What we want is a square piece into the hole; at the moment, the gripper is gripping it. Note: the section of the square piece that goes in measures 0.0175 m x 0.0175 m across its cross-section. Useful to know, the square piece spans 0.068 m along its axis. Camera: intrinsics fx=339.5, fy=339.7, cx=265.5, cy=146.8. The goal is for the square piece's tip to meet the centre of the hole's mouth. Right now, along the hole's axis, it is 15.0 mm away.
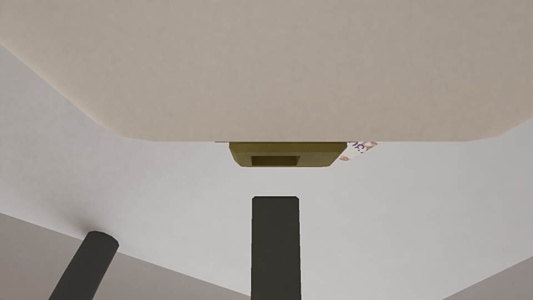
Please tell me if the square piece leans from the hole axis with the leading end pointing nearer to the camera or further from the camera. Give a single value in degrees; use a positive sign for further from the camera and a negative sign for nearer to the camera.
0.0
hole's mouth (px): (274, 161)
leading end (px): (274, 198)
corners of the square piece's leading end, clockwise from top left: (254, 195), (295, 196), (292, 200), (256, 199)
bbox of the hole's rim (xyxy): [250, 155, 300, 165]
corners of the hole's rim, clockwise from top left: (250, 155), (300, 155), (296, 165), (252, 165)
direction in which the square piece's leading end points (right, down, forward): [0.00, -0.97, 0.25]
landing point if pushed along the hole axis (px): (274, 161)
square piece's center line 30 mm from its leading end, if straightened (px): (275, 278)
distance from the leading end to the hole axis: 0 mm
